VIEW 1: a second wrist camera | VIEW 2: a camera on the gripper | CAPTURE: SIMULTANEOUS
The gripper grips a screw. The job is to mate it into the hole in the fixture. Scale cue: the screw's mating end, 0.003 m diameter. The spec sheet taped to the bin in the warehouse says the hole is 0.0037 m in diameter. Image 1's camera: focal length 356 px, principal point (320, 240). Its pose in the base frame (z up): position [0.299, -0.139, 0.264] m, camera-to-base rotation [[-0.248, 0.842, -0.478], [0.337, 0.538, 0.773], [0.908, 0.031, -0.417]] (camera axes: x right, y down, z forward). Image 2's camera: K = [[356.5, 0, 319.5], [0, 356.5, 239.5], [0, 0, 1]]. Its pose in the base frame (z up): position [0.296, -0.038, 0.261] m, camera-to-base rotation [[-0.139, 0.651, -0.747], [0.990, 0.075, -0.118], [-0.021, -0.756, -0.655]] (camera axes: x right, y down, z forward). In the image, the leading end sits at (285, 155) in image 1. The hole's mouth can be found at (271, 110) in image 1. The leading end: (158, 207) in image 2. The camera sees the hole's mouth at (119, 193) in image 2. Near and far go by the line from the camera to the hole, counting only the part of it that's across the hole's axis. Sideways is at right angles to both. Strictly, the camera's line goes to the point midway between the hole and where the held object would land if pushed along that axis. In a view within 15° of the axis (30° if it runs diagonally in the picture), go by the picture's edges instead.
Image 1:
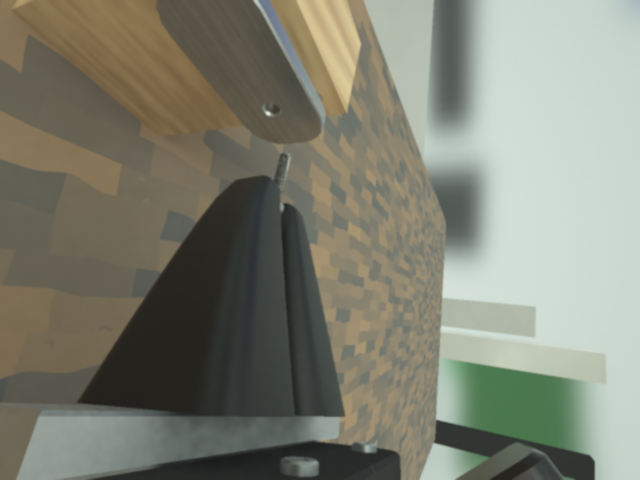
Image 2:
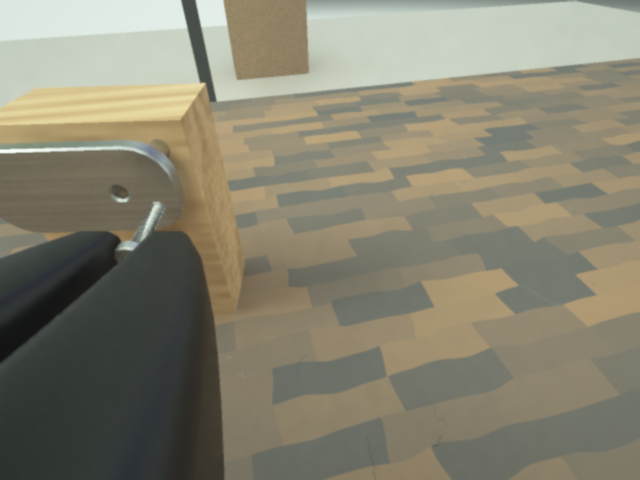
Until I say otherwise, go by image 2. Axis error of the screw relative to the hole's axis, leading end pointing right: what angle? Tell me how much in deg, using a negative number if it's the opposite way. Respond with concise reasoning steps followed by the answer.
Leading end at (158, 207)
10 mm back along its center line: (142, 237)
If it were straight, that would be at (142, 237)
The difference has a component of 0.0 px right
At about 5.57 px/mm, that's 0.0 / 5.57 = 0.0 mm
Its back end leans asin(0.0 / 10) = 0° that way
Answer: 0

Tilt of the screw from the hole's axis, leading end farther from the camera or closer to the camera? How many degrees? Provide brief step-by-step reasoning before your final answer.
If it were straight, the screw would be seen about 41° from end-on
It's seen about 41° from end-on
Its back end leans 41 - 41 = 0°
Answer: 0°

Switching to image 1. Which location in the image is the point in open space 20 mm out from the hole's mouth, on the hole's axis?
(250, 181)

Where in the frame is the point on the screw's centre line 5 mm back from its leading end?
(281, 171)

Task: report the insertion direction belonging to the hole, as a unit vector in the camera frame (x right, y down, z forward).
[0.19, -0.92, 0.35]

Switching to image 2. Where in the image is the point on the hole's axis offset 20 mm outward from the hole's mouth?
(75, 253)

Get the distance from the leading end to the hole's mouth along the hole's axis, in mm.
5.5 mm

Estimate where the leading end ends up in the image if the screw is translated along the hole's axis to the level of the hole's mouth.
(166, 192)

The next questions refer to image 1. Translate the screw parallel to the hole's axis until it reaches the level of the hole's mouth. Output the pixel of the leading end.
(290, 138)

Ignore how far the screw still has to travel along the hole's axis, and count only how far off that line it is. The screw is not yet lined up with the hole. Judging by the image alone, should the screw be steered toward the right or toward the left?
Toward the left

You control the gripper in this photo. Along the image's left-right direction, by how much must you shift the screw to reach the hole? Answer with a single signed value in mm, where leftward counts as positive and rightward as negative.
+6.4 mm
